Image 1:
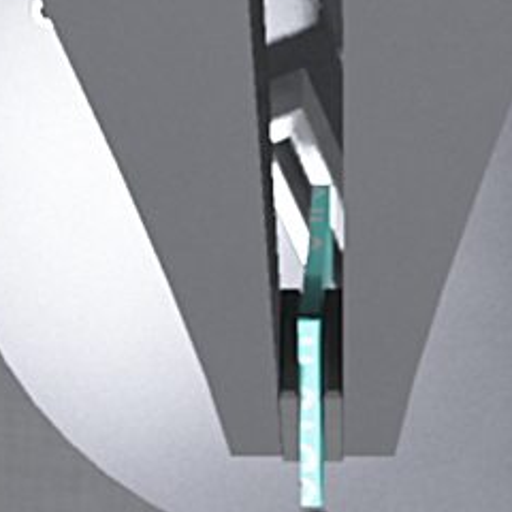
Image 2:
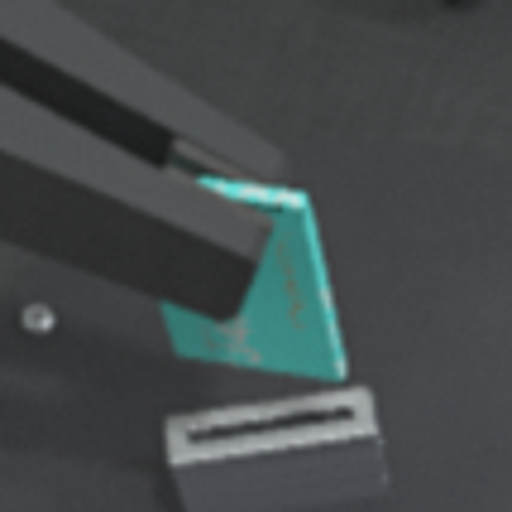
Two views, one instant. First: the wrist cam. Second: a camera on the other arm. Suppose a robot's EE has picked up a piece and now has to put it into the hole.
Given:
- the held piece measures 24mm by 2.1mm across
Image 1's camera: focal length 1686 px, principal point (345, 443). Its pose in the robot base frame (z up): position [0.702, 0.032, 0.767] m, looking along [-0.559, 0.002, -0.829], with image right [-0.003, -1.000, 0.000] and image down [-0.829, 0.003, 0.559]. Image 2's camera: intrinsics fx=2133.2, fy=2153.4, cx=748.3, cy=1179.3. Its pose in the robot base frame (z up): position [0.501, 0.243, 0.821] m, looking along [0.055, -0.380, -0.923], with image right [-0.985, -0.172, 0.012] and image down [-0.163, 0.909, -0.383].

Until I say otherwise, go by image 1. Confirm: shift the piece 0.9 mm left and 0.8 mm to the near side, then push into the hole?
No. Twist the piece 22° counterclockwise, as seen from its back end. Then make that move, and slide it straight in.
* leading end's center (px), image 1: (323, 271)
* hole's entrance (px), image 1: (317, 224)
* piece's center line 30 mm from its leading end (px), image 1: (310, 406)
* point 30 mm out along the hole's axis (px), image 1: (313, 344)
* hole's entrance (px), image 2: (269, 423)
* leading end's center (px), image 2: (261, 363)
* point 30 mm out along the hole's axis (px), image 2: (225, 263)
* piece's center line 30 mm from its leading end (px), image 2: (216, 198)
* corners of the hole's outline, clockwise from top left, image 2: (184, 428), (351, 403), (354, 417), (186, 443)
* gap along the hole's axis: 11.2 mm
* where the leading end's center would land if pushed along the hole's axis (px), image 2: (276, 419)
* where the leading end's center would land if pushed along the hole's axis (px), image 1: (324, 230)
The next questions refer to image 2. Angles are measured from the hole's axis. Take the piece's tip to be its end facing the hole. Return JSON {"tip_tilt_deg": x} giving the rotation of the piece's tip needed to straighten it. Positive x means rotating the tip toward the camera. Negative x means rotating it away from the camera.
{"tip_tilt_deg": 2}
